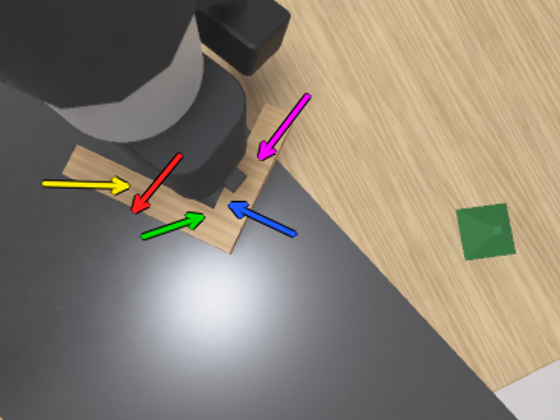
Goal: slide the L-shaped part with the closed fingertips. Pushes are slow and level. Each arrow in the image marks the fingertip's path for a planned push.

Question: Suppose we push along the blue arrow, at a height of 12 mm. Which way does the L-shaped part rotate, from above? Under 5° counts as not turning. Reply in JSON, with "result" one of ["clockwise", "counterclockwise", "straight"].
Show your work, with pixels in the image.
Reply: The push goes from (293, 234) to (232, 205).
In the image, it goes mostly left.
The center of mass is at (195, 187).
The push's line passes through the center of mass.
Pushing left, through the center of mass, slides it with almost no turn.
Answer: {"result": "straight"}
